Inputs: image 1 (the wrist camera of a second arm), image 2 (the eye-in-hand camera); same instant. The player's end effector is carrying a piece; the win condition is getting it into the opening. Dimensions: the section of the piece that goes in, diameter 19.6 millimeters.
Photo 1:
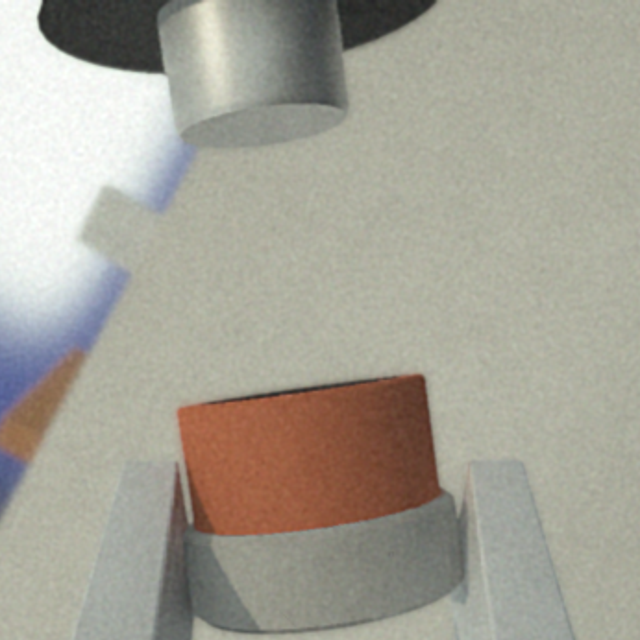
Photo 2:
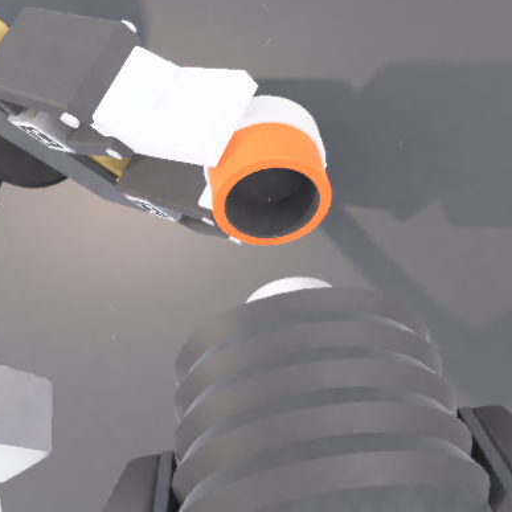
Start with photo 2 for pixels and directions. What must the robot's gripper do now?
It's lined up and straight, so push it straight in.
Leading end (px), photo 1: (263, 128)
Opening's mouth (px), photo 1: (300, 389)
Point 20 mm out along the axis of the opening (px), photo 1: (275, 212)
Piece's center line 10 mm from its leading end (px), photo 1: (250, 36)
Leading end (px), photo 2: (291, 307)
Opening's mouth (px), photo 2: (272, 205)
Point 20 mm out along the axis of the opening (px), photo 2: (284, 270)
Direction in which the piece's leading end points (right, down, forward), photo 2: [-0.11, -0.67, 0.74]
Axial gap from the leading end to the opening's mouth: 29.3 mm
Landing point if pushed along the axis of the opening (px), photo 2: (272, 205)
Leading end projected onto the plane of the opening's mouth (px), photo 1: (300, 389)
